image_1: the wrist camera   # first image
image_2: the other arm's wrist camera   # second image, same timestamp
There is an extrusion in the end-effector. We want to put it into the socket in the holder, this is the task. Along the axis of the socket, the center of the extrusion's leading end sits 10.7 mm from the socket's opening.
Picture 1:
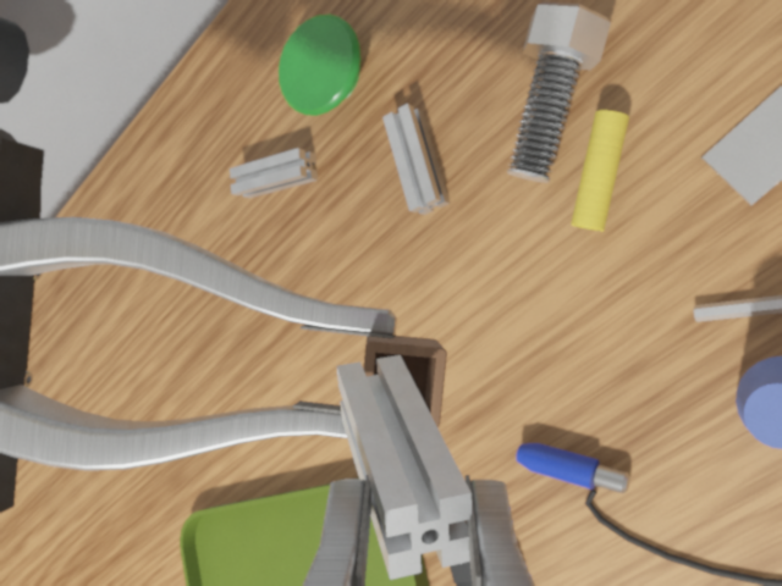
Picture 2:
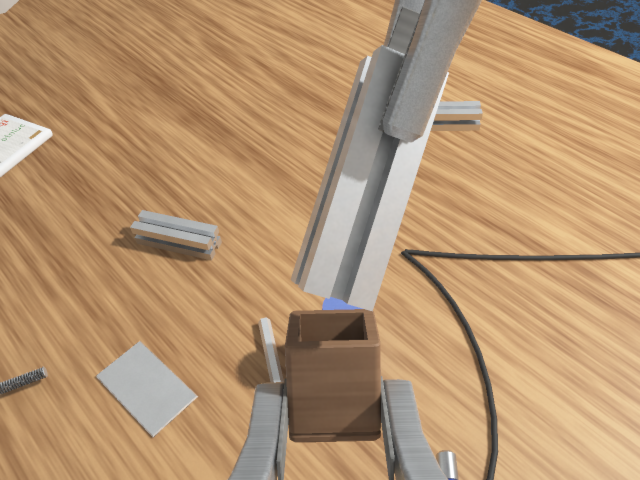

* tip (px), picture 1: [370, 388]
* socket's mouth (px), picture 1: [402, 385]
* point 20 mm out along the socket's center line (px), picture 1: [406, 400]
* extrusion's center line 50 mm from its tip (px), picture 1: [429, 534]
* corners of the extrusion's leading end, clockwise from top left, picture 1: [336, 365], [400, 355], [403, 409], [342, 420]
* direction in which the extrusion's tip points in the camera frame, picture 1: [-0.24, -0.38, 0.90]
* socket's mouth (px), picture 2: [332, 326]
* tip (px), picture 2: [329, 294]
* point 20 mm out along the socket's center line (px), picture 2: [330, 242]
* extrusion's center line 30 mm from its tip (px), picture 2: [372, 159]
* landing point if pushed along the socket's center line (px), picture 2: [330, 341]
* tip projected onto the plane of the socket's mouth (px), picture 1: [371, 381]
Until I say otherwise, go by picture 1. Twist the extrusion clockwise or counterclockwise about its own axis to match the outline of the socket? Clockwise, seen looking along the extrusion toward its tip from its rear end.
clockwise
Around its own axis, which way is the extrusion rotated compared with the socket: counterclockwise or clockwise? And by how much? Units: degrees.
counterclockwise, 11.8°
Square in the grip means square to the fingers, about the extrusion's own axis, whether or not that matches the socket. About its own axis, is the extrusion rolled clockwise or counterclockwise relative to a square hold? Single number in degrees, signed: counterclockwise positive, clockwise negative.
+2.3
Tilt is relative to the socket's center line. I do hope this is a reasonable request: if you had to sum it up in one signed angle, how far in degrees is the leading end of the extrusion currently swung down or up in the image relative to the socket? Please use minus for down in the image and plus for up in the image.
+20.5°
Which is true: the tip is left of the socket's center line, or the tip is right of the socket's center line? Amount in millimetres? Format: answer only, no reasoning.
left, 8.0 mm
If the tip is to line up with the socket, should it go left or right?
right
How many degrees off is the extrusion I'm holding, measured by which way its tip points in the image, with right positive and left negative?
-11.8°
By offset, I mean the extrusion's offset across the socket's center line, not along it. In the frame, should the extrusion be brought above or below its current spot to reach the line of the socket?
Below
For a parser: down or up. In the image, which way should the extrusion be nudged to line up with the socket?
down
